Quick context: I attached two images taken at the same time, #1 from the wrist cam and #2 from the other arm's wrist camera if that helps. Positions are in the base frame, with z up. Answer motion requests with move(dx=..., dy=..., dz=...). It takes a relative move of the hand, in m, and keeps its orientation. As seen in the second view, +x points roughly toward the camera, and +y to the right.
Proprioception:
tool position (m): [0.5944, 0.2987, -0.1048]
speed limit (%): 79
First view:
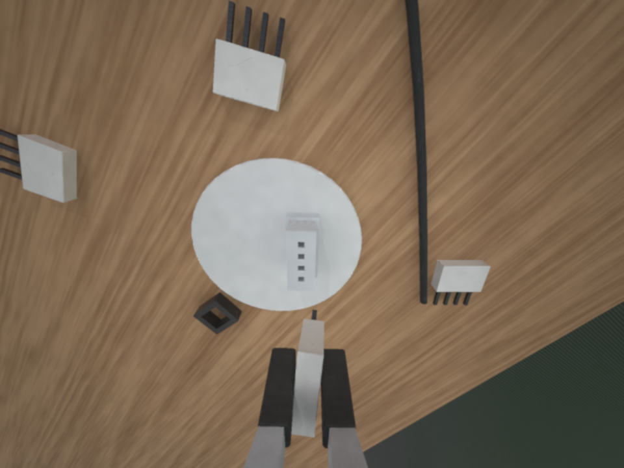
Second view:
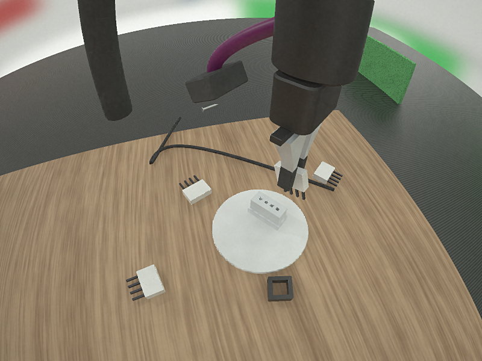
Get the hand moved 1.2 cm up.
move(dx=0.0000, dy=0.0000, dz=0.0120)

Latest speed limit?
79%
